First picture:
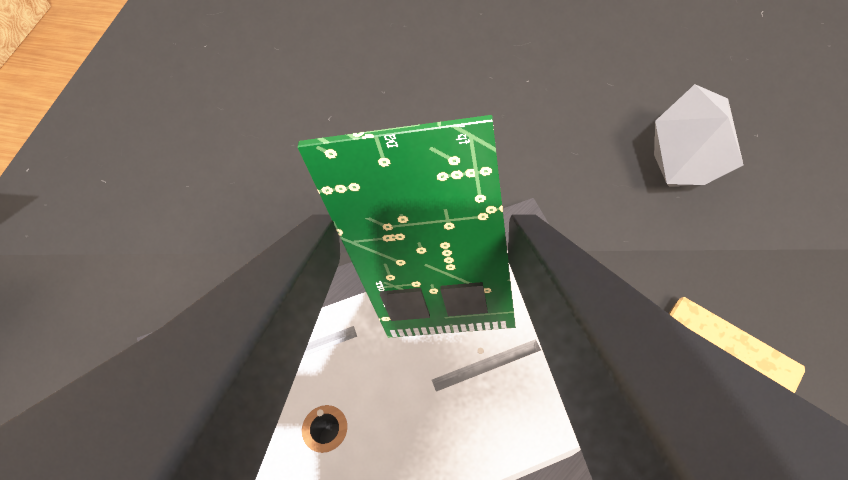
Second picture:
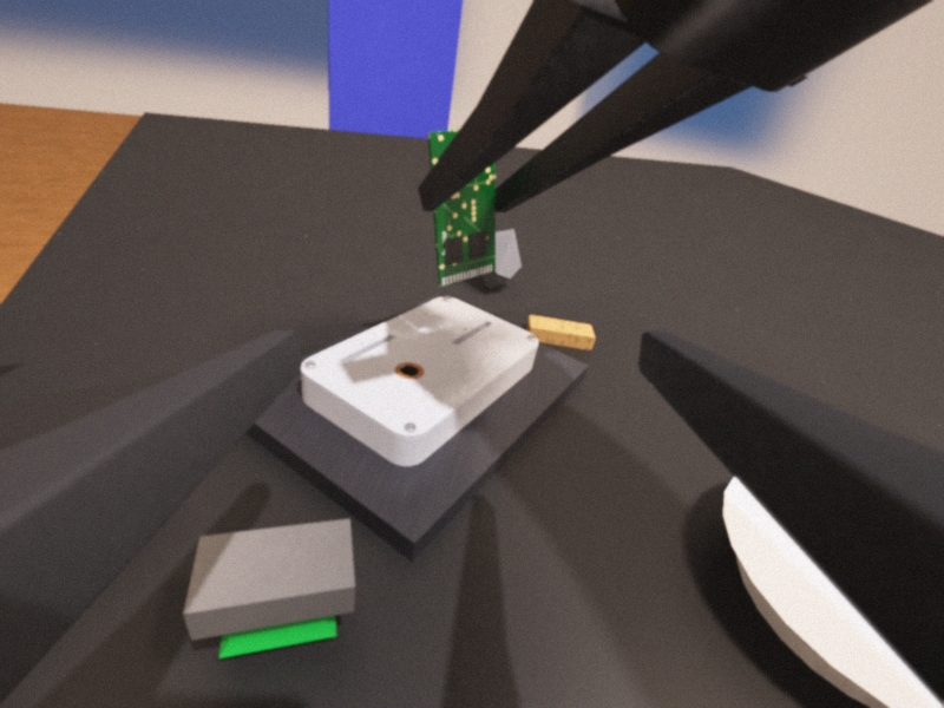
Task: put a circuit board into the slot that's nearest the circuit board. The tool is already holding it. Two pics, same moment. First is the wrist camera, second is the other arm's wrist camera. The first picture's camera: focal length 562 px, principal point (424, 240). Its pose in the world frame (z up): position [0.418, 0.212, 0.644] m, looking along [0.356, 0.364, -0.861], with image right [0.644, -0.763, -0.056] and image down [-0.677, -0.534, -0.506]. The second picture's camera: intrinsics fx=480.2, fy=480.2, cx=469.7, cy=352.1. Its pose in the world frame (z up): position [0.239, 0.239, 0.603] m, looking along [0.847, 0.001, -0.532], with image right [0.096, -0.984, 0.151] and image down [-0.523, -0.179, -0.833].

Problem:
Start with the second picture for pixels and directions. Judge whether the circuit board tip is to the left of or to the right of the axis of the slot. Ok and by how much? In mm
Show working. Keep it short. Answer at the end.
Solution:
Tip at (468, 278), slot at (472, 332)
Gap along the axis ≈ 34.4 mm
Pushed straight in, it lands at (458, 337)
Its miss has a component of 13.2 px to the left
Scale that way ≈ 1.86 px/mm
Offset = 13.2 / 1.86 = 7.1 mm
Answer: 7.1 mm left

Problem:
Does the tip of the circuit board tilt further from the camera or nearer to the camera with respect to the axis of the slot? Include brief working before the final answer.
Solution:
Tip at (468, 278)
30 mm back along its center line: (465, 216)
If it were straight, that would be at (477, 218)
The difference has a component of 0.6 px further from the camera
At about 0.65 px/mm, that's 0.6 / 0.65 = 0.9 mm
Its rear end leans asin(0.9 / 30) = 2° that way, so its tip points nearer to the camera
Answer: nearer

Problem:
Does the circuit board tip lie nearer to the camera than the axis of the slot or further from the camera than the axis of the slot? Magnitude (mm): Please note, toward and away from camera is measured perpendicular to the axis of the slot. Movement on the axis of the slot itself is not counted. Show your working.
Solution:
The second picture: tip at (468, 278), slot at (472, 332)
The first picture: tip at (450, 330), slot at (486, 364)
Let g be the gap along the axis, d the offset away from the second picture's camera, and s the offset to the right in the second picture
s ≈ -7.1 mm
In the second picture it looks 25.8 mm out along the axis: 0.87 g + 0.5 d + 0.01 s = 25.8
In the first picture it looks 7.1 mm out along the axis: 0.31 g + 0.83 d - 0.46 s = 7.1
Solving: g = 34.5 mm, d = -8.3 mm
Answer: 8.3 mm nearer

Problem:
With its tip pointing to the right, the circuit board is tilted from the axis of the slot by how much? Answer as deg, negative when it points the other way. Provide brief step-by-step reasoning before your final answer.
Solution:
Tip at (468, 278)
30 mm back along its center line: (465, 216)
If it were straight, that would be at (477, 218)
The difference has a component of 12.3 px to the left
At about 2.18 px/mm, that's 12.3 / 2.18 = 5.6 mm
Its rear end leans asin(5.6 / 30) = 11° that way, so its tip points to the right
Answer: +11

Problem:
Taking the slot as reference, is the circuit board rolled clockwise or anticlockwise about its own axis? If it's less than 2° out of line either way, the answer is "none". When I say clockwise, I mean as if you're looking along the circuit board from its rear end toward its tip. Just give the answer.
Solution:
clockwise
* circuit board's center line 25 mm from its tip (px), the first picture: (434, 274)
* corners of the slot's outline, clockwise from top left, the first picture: (431, 379), (535, 338), (541, 350), (436, 391)
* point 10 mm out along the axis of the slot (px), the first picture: (488, 354)
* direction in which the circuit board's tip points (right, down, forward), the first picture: [0.18, 0.62, 0.77]
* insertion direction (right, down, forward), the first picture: [0.06, 0.51, 0.86]
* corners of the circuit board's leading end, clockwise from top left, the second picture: (438, 285), (493, 270), (495, 271), (440, 286)
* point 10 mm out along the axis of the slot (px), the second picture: (475, 316)
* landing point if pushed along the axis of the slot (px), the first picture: (452, 371)

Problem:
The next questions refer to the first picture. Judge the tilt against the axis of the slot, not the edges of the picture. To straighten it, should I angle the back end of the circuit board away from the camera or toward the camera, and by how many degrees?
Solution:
Toward the camera, 8 degrees

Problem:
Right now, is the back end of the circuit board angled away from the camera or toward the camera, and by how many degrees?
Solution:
Away from the camera, 8 degrees
